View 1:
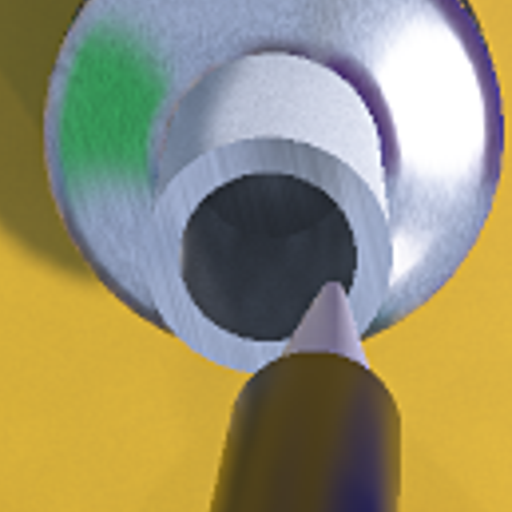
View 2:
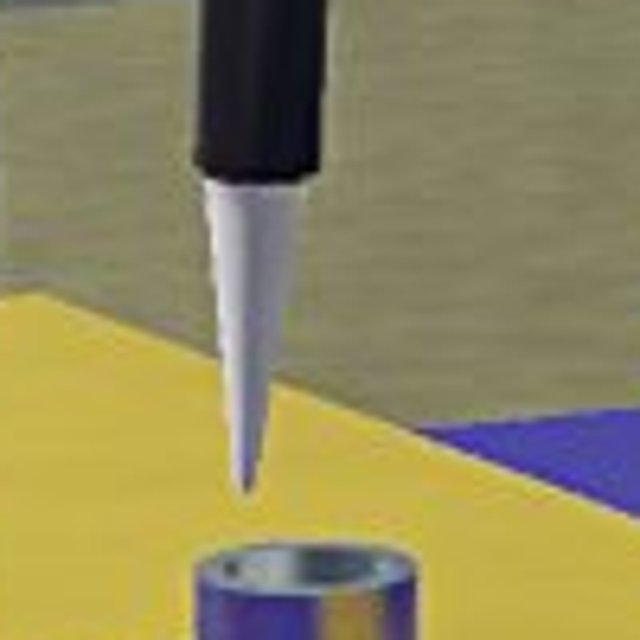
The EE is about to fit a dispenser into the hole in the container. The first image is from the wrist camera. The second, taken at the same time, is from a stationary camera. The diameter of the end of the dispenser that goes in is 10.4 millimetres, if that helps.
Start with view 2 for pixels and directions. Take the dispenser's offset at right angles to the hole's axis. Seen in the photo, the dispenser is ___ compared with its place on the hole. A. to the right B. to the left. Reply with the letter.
B
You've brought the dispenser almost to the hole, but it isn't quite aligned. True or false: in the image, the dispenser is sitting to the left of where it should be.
True
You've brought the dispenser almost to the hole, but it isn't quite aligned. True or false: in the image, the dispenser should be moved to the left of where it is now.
False
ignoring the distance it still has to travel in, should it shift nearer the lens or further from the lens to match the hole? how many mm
further from the lens, 0.7 mm
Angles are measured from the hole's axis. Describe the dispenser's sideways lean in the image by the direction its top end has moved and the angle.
Right, 3°
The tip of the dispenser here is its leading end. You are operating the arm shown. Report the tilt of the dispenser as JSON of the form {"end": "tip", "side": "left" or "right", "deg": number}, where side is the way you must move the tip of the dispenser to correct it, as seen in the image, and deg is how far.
{"end": "tip", "side": "right", "deg": 3}
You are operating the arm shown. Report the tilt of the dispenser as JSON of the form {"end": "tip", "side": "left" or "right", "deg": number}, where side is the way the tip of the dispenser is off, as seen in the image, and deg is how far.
{"end": "tip", "side": "left", "deg": 3}
